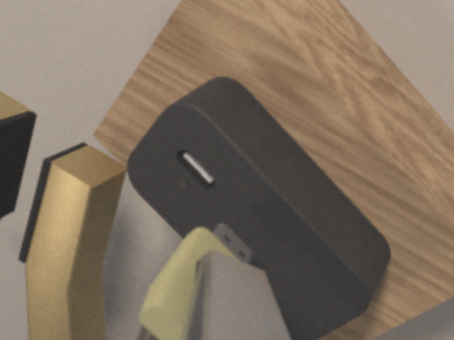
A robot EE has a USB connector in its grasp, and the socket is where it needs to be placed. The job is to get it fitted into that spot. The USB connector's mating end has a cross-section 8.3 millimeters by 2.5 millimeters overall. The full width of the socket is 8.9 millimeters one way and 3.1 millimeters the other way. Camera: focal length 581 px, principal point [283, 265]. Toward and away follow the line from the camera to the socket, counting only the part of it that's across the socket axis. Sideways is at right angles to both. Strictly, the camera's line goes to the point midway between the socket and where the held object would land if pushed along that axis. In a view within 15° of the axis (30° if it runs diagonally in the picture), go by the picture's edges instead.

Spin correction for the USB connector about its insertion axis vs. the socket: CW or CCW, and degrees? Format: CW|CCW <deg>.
CCW 4
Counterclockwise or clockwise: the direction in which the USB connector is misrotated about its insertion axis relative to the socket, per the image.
clockwise
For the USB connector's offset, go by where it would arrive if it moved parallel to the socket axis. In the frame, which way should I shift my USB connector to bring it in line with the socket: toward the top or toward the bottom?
top
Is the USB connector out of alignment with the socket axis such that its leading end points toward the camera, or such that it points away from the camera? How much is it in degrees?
11° away
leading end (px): [234, 241]
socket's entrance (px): [195, 169]
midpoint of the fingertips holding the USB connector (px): [209, 280]
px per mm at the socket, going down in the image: 5.7
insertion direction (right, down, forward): [0.39, -0.54, 0.74]
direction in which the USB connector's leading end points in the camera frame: [0.20, -0.52, 0.83]
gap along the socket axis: 5.9 mm
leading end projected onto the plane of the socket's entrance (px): [249, 224]
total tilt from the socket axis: 12°
